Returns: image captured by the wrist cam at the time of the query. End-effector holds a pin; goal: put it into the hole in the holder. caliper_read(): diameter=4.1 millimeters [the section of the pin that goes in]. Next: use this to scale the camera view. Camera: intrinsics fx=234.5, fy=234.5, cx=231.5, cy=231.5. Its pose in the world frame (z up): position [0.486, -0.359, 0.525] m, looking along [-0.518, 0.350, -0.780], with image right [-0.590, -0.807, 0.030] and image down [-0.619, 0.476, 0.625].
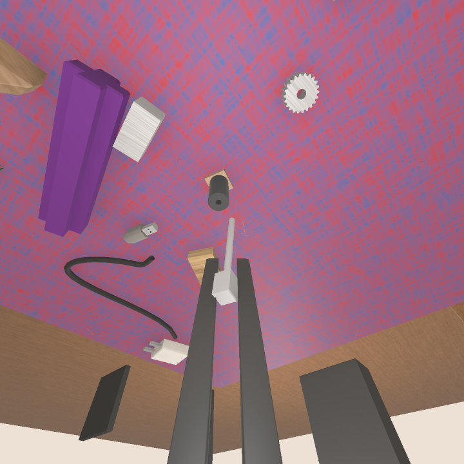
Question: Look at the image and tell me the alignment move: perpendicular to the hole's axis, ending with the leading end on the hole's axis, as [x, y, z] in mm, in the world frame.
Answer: [9.4, 5.2, 0.0]

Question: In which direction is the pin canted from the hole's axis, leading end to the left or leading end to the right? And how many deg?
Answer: right, 5 degrees

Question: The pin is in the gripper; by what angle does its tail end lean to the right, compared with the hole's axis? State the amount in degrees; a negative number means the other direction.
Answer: -5

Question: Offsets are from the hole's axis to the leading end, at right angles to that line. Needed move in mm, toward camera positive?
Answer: 4.4 mm

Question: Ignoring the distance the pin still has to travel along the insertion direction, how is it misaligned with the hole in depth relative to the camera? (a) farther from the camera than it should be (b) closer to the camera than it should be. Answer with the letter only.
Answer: a

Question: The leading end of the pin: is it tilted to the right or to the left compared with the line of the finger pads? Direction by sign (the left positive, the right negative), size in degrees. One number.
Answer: -3

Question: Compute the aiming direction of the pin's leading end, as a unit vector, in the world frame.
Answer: [-0.07, -0.05, -1.00]

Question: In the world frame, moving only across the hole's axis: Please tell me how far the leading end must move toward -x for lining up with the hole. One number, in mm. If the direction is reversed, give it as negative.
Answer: -9.4

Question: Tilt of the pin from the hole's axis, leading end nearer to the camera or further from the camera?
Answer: further
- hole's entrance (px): (218, 202)
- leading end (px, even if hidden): (232, 219)
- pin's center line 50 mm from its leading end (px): (227, 270)
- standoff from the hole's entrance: 16.4 mm
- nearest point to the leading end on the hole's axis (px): (218, 214)
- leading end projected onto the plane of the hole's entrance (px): (231, 207)
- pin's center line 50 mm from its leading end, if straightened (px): (234, 272)
